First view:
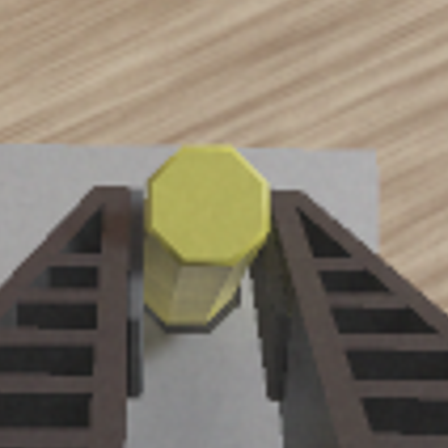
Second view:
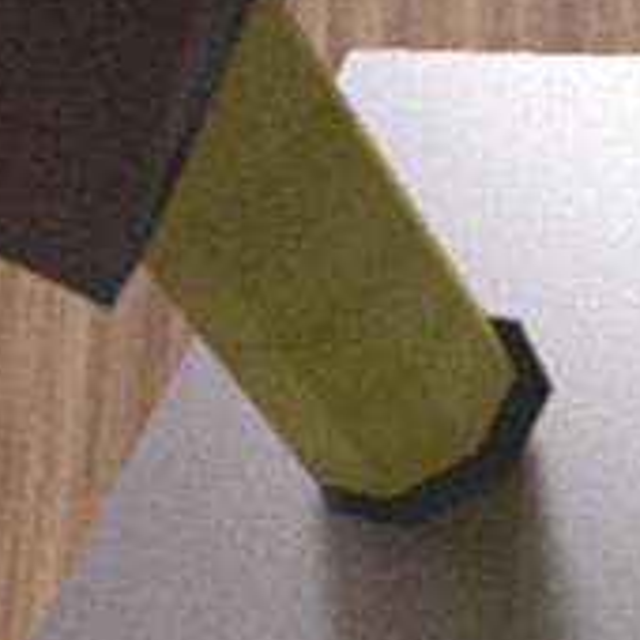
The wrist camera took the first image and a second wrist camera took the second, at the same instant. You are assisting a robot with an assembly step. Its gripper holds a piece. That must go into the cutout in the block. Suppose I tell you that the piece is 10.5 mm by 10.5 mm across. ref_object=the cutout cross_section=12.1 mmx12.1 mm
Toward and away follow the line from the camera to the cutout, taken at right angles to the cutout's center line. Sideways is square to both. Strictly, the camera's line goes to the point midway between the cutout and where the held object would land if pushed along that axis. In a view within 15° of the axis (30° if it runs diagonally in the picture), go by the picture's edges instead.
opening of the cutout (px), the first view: (188, 281)
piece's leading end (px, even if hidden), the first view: (185, 277)
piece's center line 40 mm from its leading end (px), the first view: (205, 213)
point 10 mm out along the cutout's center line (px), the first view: (192, 268)
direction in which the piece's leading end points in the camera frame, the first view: [-0.02, 0.20, 0.98]
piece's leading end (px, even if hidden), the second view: (404, 404)
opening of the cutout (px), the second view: (423, 415)
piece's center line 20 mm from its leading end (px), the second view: (213, 137)
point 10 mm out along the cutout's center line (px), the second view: (335, 293)
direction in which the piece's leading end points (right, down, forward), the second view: [0.52, 0.49, 0.70]
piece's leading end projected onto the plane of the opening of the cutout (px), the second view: (416, 421)
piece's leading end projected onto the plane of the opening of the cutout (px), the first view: (185, 279)
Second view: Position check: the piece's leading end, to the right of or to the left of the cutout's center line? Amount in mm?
left, 0.4 mm
